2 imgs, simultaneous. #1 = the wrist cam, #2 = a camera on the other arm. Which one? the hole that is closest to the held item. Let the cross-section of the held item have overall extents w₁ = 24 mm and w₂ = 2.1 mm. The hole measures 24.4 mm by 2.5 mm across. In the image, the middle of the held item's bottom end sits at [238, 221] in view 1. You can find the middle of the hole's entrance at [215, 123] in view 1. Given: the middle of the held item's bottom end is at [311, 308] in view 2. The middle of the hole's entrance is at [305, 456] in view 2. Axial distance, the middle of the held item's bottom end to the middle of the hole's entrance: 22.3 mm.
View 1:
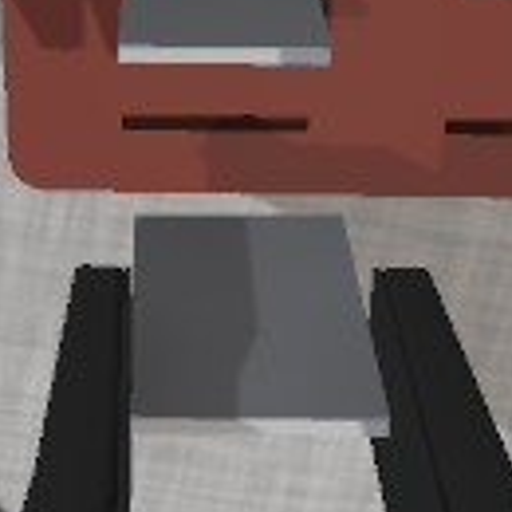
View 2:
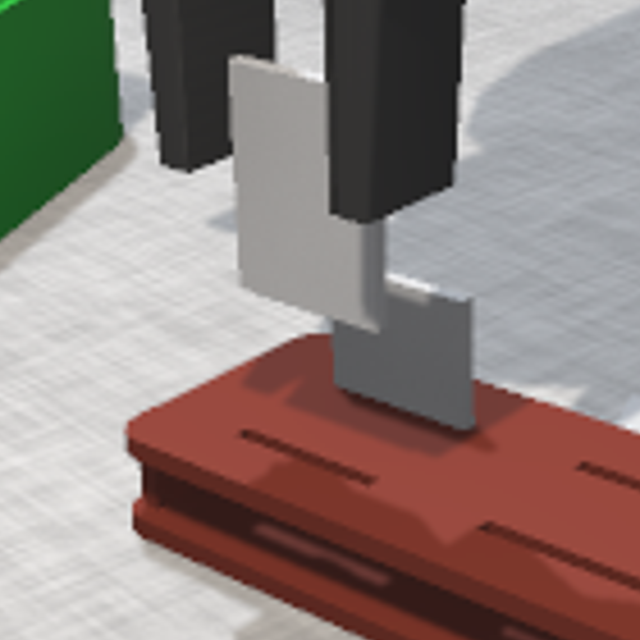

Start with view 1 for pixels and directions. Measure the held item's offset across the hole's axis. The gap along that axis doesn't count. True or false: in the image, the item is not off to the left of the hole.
True
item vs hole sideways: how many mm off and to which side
1.9 mm, right
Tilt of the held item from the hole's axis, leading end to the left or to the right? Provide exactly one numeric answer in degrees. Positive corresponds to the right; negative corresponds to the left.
-1
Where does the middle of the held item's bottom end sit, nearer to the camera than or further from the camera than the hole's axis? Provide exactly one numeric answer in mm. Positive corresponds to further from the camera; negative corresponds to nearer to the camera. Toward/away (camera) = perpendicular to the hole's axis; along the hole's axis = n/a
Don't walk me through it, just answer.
-0.3
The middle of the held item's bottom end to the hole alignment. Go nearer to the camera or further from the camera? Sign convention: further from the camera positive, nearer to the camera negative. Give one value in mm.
+0.3
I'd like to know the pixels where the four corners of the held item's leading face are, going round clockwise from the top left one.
[134, 212], [342, 214], [341, 229], [134, 228]
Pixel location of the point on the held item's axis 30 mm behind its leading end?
[258, 412]
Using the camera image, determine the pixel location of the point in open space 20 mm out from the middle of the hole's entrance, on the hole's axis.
[220, 212]
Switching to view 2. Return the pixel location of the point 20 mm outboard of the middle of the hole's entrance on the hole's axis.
[298, 322]
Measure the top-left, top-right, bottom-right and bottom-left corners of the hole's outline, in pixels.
[234, 434], [247, 428], [380, 479], [368, 486]
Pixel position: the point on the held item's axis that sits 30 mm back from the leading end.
[303, 88]
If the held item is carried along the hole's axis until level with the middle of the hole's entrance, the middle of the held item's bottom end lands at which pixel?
[318, 459]
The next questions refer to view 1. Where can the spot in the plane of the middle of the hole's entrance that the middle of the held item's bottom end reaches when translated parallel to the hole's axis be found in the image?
[229, 119]
